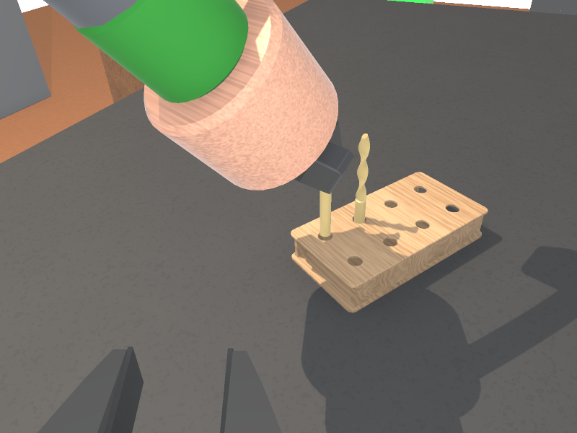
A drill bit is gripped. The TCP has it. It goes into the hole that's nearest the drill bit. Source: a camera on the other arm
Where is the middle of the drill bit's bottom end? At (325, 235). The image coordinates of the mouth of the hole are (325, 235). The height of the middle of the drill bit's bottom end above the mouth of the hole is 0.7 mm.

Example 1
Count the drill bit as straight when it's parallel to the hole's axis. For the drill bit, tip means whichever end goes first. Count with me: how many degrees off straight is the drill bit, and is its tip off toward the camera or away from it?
11 degrees, toward the camera.

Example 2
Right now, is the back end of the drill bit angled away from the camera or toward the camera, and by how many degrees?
Away from the camera, 11 degrees

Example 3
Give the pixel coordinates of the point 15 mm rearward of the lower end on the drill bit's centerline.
(325, 214)

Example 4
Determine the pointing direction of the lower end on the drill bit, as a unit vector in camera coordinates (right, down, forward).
[0.02, 0.90, 0.44]

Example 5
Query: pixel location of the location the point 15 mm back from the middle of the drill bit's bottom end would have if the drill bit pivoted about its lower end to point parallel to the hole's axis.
(325, 216)

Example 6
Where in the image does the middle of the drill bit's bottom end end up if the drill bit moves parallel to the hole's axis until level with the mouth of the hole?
(325, 235)

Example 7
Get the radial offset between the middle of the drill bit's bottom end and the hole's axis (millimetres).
0.1
